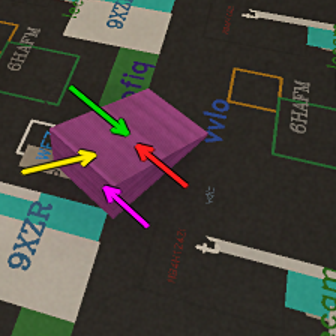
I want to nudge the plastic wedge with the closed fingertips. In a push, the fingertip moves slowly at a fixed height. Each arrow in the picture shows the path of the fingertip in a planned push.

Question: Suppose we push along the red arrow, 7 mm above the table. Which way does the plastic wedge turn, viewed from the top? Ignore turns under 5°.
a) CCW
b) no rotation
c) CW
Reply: a
